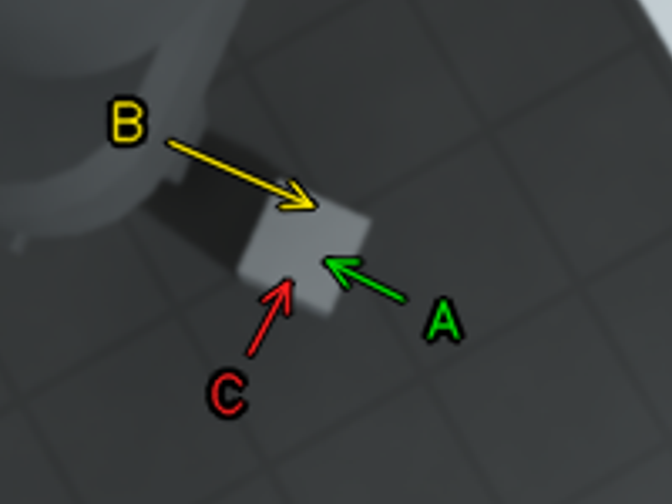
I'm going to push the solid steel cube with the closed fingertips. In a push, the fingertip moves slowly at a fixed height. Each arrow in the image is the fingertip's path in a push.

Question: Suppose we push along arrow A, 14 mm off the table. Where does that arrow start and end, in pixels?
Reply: From [402, 299] to [328, 261]

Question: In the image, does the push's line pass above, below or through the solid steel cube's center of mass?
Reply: Through it

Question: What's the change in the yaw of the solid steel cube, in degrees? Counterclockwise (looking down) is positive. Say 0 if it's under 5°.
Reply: 0
